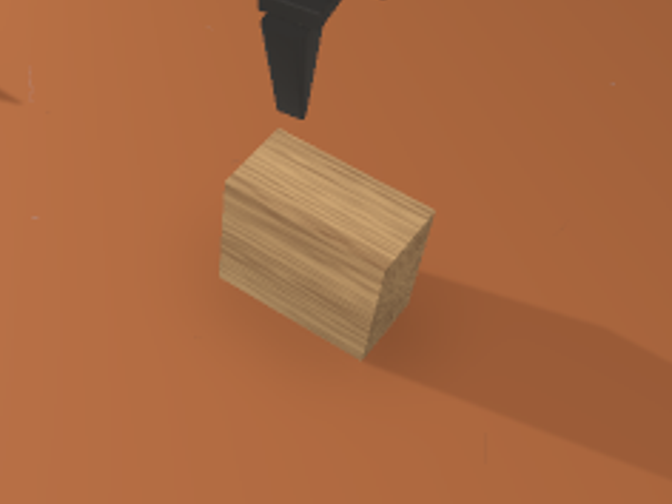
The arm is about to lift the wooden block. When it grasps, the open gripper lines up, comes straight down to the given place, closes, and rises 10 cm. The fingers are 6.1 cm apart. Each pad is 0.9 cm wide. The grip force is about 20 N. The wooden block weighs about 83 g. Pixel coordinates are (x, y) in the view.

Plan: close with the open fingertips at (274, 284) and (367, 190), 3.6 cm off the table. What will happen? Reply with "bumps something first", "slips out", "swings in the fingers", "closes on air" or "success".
success
